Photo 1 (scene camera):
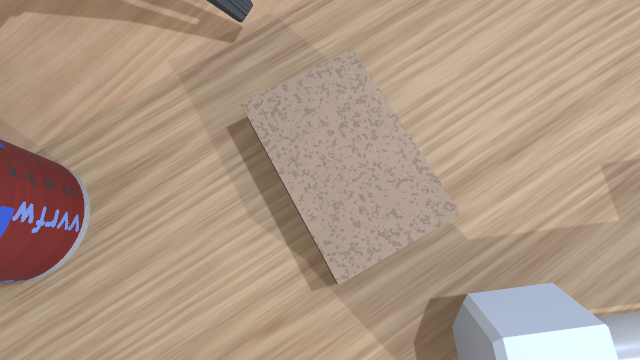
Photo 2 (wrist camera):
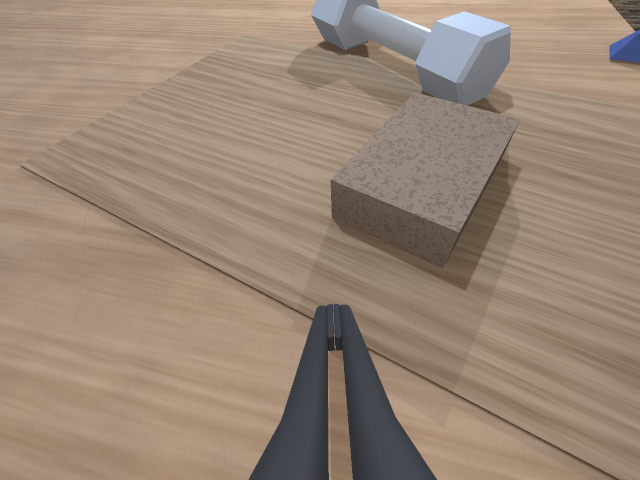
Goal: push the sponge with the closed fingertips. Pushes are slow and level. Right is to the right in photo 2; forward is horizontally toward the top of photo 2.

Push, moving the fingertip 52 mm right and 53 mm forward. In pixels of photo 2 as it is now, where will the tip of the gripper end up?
(436, 209)

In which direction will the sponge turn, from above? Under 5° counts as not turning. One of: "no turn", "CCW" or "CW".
CCW

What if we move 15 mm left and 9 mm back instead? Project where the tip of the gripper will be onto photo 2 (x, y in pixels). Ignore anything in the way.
(293, 331)

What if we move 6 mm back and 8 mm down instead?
(334, 331)

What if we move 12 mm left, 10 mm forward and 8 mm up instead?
(303, 279)

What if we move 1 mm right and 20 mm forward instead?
(333, 268)
